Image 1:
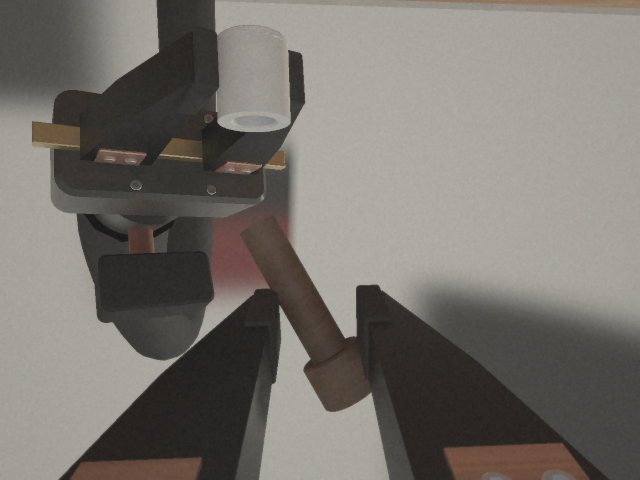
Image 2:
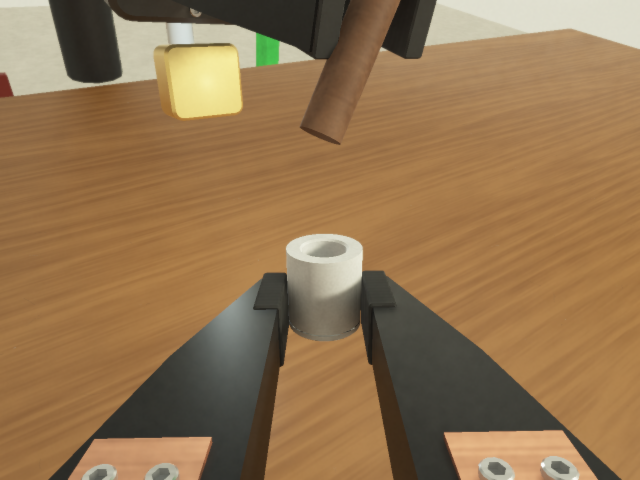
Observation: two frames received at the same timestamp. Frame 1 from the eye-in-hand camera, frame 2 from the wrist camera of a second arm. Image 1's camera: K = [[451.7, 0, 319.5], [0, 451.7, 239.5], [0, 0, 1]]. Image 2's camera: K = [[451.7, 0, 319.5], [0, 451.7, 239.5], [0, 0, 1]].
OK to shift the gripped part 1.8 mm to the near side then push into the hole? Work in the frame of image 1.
Not yet. That move goes the wrong way. Swing the gripped part's back end 27.7° left and 4.6° to the far side, pivoting on its tip. Shift the gripped part 1.8 mm to the far side. Then slide it straight in.
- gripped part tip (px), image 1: (257, 225)
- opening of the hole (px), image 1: (254, 122)
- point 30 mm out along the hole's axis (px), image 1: (257, 223)
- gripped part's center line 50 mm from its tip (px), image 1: (343, 376)
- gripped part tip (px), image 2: (320, 135)
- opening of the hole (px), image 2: (324, 247)
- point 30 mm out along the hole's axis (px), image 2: (323, 138)
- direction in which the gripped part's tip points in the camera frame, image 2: [-0.39, 0.92, 0.09]
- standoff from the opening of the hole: 30.5 mm
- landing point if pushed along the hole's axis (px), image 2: (320, 245)
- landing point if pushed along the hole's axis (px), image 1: (253, 120)
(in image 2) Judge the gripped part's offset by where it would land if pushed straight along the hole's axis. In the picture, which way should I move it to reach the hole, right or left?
right
